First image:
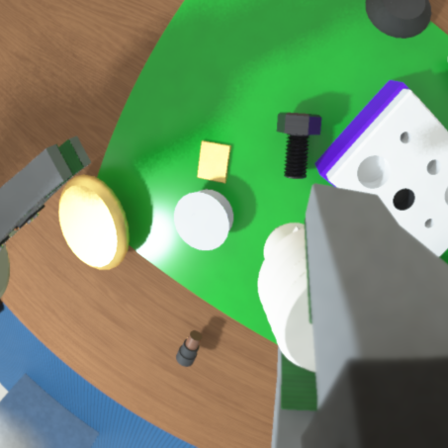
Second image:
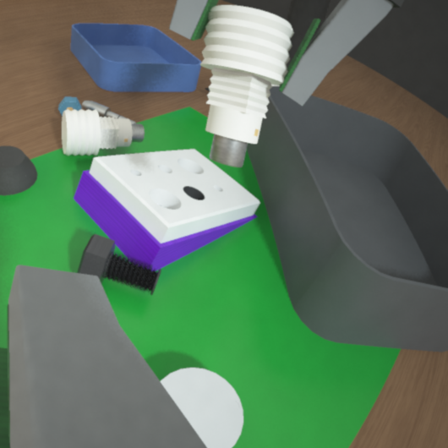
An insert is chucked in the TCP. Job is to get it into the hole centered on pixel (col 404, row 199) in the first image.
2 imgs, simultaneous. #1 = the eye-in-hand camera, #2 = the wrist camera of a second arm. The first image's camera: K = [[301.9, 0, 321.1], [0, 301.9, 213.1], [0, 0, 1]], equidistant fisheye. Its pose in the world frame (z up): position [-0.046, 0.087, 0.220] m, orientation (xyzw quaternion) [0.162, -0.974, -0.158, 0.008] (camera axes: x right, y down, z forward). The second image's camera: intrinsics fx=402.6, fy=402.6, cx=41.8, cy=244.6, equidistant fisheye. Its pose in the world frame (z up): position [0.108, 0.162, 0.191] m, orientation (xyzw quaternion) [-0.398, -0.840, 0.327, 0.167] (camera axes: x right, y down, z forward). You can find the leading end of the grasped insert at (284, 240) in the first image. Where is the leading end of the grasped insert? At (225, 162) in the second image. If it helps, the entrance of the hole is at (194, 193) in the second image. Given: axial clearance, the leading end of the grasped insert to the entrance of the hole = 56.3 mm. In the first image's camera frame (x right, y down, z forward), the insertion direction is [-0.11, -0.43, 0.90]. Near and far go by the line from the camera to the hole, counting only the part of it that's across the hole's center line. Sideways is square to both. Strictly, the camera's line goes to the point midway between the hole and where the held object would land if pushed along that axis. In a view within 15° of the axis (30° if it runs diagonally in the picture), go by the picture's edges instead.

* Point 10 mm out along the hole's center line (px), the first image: (409, 205)
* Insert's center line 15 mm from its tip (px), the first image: (294, 253)
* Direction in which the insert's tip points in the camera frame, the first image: [-0.36, -0.25, 0.90]
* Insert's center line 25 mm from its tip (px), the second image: (237, 104)
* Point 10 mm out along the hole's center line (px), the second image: (200, 180)
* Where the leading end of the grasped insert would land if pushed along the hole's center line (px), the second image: (176, 259)
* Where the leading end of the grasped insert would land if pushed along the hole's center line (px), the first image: (284, 192)
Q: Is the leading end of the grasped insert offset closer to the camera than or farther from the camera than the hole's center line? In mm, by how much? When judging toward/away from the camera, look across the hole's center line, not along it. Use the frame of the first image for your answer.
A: 41.0 mm closer
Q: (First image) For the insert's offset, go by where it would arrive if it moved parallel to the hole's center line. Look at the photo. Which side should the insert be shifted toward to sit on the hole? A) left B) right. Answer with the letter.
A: B
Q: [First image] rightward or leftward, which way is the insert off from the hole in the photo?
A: leftward
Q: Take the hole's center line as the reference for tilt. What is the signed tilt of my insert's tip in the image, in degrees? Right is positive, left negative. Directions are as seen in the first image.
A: -17°
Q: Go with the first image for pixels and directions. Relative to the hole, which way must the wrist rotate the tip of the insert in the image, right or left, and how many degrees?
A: Right, 17 degrees
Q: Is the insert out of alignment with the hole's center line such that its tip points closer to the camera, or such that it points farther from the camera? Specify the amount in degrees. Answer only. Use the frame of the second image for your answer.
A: 13° closer
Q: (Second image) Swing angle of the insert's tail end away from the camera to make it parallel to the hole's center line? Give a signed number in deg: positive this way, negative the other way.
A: -13
